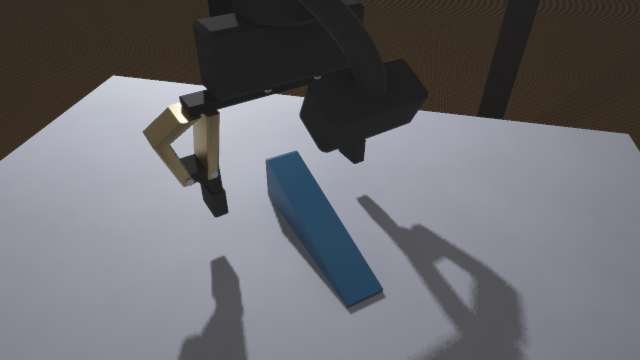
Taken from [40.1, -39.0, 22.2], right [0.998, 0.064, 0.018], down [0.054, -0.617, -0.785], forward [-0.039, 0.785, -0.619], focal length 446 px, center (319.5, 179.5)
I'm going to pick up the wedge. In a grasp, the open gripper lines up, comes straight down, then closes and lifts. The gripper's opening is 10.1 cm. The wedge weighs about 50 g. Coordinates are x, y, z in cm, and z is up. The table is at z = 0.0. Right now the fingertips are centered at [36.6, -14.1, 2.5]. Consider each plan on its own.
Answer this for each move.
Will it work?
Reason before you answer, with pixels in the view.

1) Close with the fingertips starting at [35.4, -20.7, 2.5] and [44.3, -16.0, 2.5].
Open fingertips: [255, 246] and [398, 202]
Their height above the table: 2.5 cm
Way in: clear.
Between the pads: nothing. They close 0.7 cm short of it.
Answer: No

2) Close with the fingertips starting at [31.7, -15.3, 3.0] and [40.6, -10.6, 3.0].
Open fingertips: [215, 180] and [346, 148]
Their height above the table: 3.0 cm
Way in: clear.
The fingers overlap it by 0.3 cm from their tips.
Width at the pads: 2.5 cm
Once gripped, the pads press on it about 10° from head-on.
Weight: about 50 g
Center of mass: [307, 211], 3.6 cm horizontally from the middle of where it's gripped
The pads can hold that.
Answer: Yes

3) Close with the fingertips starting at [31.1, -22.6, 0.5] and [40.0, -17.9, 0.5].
Open fingertips: [180, 288] and [333, 240]
Their height above the table: 0.5 cm
Way in: a finger hits the wedge at [329, 216].
Answer: No

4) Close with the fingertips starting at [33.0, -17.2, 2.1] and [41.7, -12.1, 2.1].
Open fingertips: [229, 209] and [359, 170]
Their height above the table: 2.1 cm
Way in: clear.
The fingers overlap it by 0.9 cm from their tips.
Width at the pads: 2.5 cm
Once gripped, the pads press on it head-on.
Weight: about 50 g
Center of mass: [307, 211], 1.5 cm horizontally from the middle of where it's gripped
The pads can hold that.
Answer: Yes

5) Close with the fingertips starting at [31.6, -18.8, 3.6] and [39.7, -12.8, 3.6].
Open fingertips: [199, 207] and [334, 158]
Their height above the table: 3.6 cm
Way in: clear.
Between the pads: nothing. They close 0.6 cm short of it.
Answer: No

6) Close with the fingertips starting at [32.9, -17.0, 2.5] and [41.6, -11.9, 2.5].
Open fingertips: [228, 202] and [359, 163]
Their height above the table: 2.5 cm
Way in: clear.
The fingers overlap it by 0.5 cm from their tips.
Width at the pads: 2.5 cm
Once gripped, the pads press on it head-on.
Weight: about 50 g
Center of mass: [307, 211], 1.8 cm horizontally from the middle of where it's gripped
The pads can hold that.
Answer: Yes

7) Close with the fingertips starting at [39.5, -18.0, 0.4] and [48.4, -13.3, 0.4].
Open fingertips: [325, 242] and [448, 203]
Their height above the table: 0.4 cm
Way in: a finger hits the wedge at [308, 219].
Answer: No
